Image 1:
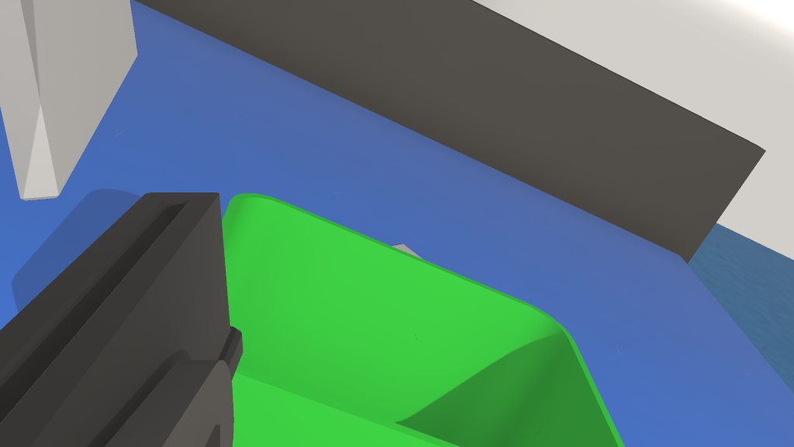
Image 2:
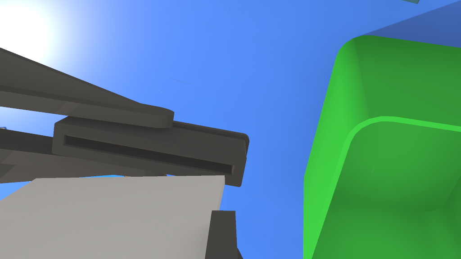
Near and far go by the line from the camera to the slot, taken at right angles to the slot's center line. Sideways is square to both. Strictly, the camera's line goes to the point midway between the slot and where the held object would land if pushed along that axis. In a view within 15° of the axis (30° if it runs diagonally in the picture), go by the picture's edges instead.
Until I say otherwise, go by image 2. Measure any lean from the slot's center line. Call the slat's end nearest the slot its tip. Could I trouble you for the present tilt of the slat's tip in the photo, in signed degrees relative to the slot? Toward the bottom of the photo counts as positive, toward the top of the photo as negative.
+2°
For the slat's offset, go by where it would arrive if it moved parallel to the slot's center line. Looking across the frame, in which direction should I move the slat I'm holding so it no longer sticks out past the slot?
To the right.
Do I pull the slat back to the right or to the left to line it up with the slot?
right
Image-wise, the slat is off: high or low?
Low
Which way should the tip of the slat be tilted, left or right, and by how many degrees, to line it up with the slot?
Left, 3 degrees
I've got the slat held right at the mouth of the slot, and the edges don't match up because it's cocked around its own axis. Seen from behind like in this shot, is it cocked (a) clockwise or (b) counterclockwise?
b
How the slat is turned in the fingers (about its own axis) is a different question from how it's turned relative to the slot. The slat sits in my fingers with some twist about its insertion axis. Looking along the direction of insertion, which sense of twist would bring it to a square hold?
Clockwise
